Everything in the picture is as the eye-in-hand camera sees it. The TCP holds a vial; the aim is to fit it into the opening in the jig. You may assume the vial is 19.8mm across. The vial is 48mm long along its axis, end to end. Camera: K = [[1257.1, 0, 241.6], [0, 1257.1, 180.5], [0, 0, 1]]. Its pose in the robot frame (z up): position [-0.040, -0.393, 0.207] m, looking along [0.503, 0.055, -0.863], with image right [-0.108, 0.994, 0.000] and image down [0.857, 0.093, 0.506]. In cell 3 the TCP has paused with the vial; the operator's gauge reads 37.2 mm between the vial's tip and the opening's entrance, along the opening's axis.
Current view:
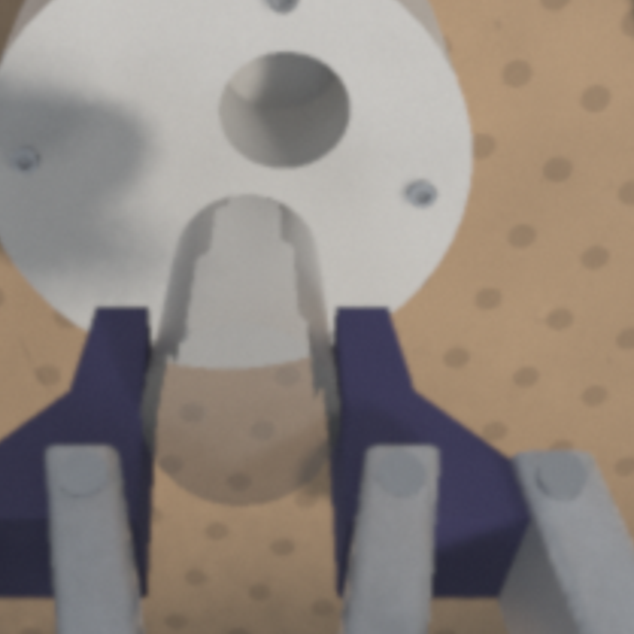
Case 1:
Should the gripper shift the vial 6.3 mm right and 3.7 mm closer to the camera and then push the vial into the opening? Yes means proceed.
No. Swing the vial's rear end 16 degrees farther from the camera, pivoting on its tip. Then make that move, and push it straight in.
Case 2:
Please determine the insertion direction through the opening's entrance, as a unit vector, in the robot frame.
[0.00, 0.00, -1.00]
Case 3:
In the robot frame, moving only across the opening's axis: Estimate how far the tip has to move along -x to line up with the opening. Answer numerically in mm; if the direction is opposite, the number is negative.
4.6
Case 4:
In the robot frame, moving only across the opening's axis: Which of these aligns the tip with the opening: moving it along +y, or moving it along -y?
+y
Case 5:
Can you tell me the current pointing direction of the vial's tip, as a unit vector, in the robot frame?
[0.26, 0.05, -0.96]
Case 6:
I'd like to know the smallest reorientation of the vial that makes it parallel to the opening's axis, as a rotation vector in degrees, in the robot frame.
[-3, 15, 0]
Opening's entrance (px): (284, 111)
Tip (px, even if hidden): (247, 262)
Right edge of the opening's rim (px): (350, 109)
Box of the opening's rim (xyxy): [218, 51, 350, 168]
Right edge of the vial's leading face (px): (312, 260)
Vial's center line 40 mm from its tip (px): (242, 383)
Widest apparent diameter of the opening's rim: 132 px
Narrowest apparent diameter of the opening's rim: 116 px
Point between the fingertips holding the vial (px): (242, 355)
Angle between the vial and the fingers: 36 degrees
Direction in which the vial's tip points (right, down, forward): [0.02, -0.26, 0.97]
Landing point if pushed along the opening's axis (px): (246, 133)
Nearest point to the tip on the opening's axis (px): (292, 238)
